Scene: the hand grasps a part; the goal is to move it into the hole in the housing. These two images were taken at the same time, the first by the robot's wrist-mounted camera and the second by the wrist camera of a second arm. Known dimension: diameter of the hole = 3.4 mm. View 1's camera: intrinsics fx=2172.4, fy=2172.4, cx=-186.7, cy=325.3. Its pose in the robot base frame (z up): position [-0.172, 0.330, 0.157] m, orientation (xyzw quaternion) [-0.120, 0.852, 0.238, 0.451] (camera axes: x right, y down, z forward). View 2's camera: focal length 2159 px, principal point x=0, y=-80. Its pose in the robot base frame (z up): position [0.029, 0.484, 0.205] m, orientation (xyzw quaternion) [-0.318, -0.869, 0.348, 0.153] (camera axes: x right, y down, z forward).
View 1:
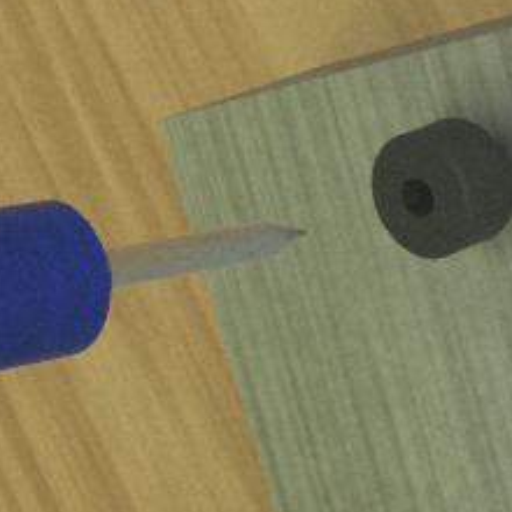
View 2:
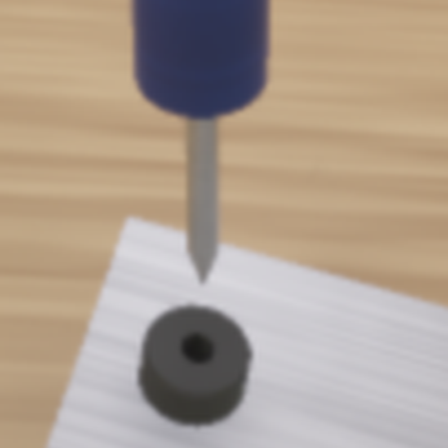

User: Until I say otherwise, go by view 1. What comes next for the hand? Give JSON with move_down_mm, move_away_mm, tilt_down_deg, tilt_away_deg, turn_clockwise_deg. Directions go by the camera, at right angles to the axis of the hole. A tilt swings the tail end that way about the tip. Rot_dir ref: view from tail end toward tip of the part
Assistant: {"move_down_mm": 0.7, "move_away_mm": -0.9, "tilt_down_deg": 7, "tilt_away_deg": 6, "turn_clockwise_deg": 0}
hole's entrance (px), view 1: x=417, y=197
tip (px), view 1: x=304, y=232
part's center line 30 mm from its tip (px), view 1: x=18, y=285
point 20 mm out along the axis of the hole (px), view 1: x=239, y=267
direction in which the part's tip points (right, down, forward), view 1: [0.81, -0.15, 0.56]
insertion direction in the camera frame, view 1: [0.83, -0.30, 0.48]
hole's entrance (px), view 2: x=197, y=348
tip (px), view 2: x=203, y=283
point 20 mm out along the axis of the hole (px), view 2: x=221, y=224
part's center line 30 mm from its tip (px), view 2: x=200, y=40
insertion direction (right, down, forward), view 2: [-0.04, 0.70, 0.71]
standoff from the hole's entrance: 12 mm
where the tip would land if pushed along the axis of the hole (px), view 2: x=189, y=354
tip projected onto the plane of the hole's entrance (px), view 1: x=407, y=192
